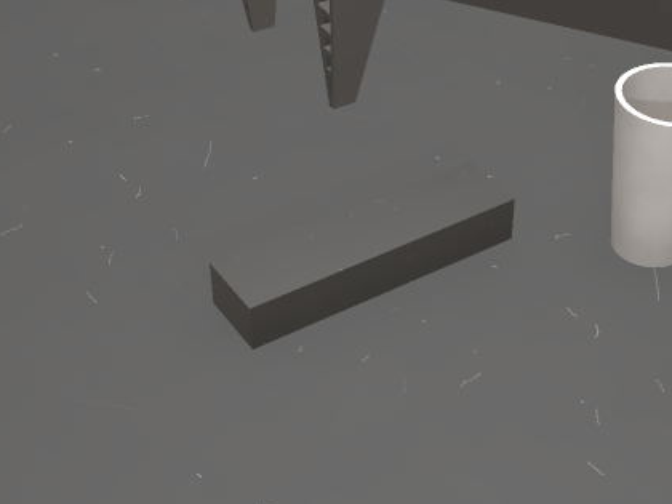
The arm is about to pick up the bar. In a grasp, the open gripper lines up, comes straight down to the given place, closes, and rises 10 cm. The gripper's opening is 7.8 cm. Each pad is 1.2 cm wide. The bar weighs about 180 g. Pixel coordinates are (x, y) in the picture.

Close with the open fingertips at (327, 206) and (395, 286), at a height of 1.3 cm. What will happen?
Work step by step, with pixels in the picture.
Way in: clear.
The fingers overlap it by 1.5 cm from their tips.
Width at the pads: 4.2 cm
Once gripped, the pads press on it head-on.
Weight: about 180 g
Center of mass: (366, 250), 0.1 cm horizontally from the middle of where it's gripped
The pads can hold that.
Answer: It's held firmly, and lifts cleanly.
